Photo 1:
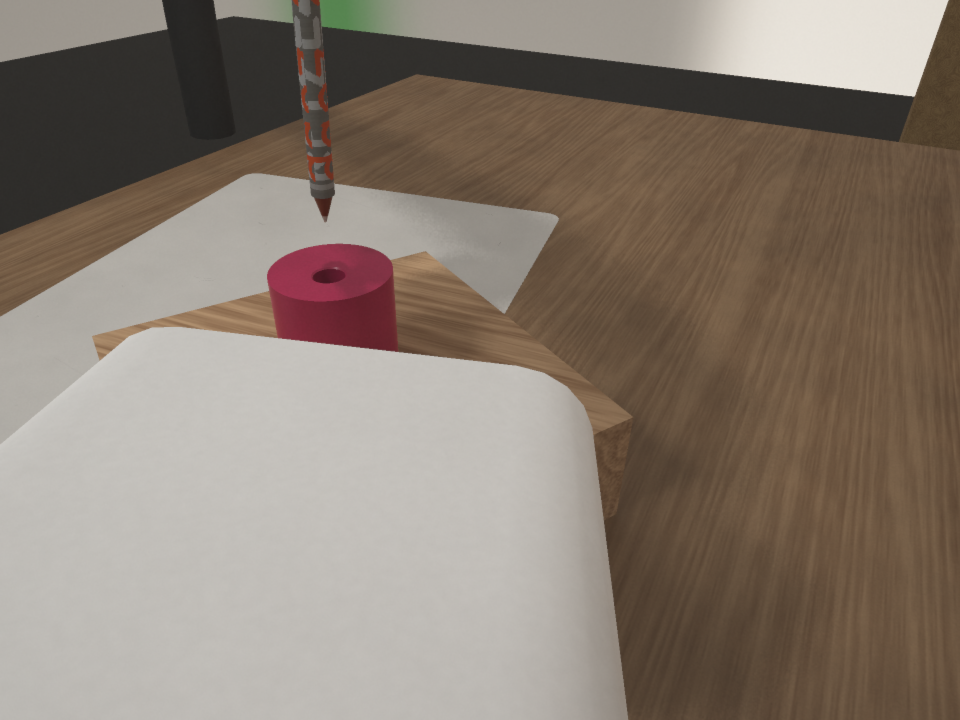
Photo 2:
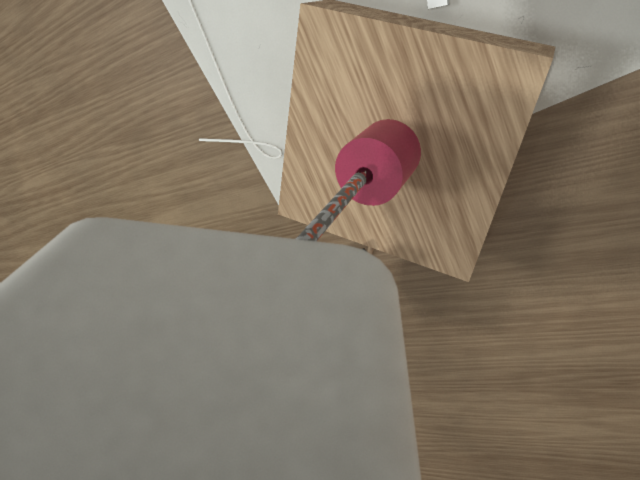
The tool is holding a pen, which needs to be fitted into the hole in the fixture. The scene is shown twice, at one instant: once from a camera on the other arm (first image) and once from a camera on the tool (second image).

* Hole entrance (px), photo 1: (328, 274)
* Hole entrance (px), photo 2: (364, 176)
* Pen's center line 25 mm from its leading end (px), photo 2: (348, 191)

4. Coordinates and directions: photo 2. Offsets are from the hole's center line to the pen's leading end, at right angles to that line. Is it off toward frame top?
Yes

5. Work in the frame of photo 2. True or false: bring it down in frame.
True
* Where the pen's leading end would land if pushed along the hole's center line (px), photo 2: (373, 163)
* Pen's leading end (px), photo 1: (325, 221)
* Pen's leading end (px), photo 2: (365, 172)
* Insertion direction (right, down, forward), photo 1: [-0.01, 0.82, 0.57]
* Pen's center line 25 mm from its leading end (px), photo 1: (318, 144)
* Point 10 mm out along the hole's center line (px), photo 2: (358, 182)

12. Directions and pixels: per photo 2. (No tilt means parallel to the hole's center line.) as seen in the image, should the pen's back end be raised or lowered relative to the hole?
it should be raised.

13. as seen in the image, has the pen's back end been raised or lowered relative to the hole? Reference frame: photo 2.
it's been lowered.
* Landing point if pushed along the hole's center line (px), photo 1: (330, 261)

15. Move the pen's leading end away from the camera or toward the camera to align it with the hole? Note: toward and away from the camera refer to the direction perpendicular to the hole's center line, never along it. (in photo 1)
Toward
